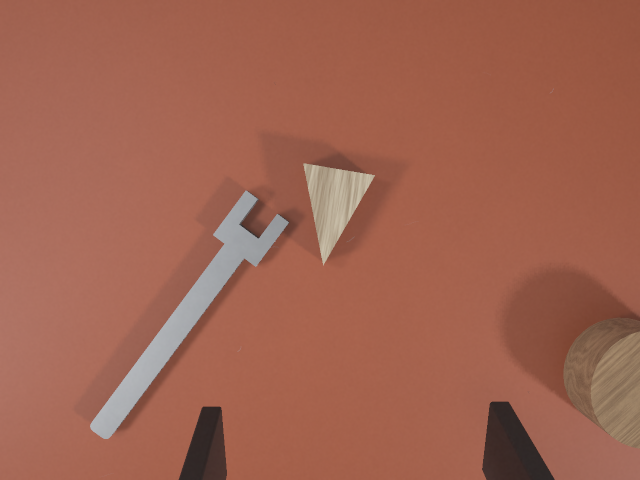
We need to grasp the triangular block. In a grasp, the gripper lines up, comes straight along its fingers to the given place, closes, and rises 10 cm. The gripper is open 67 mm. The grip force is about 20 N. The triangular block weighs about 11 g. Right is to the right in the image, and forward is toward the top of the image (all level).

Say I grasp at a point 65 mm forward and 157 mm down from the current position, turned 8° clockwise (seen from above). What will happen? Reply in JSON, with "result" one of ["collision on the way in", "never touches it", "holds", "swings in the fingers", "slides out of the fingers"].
{"result": "holds"}
